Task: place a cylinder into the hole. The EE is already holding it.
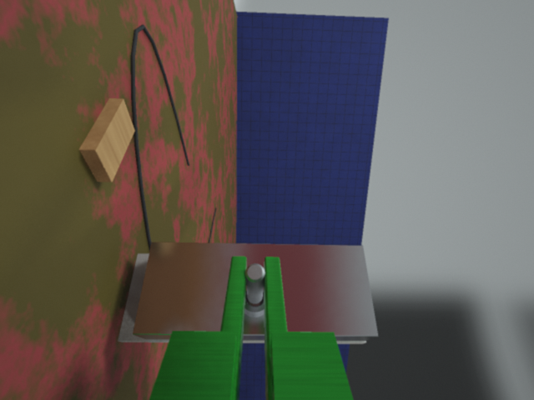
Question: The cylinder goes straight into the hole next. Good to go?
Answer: Yes. It's lined up and straight, so guide it straight in.
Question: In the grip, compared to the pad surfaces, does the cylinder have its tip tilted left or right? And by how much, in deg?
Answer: 0°
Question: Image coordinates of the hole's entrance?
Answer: [255, 296]
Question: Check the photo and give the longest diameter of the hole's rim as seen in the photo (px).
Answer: 19
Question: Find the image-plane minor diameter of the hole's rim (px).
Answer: 19
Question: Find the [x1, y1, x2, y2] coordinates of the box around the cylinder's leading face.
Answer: [249, 290, 260, 302]
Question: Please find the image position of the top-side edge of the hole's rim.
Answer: [255, 286]
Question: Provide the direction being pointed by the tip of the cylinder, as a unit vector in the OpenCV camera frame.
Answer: [-0.03, 0.51, 0.86]
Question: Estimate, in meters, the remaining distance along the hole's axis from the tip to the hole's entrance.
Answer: Hard to tell when looking along the axis: roughly 0.0000 to 0.0110 m. A look from the side would settle it.
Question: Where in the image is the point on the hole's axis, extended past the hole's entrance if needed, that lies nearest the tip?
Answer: [255, 296]
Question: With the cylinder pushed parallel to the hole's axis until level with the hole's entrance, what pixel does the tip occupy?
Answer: [255, 296]
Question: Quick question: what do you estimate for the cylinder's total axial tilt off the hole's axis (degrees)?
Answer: 0
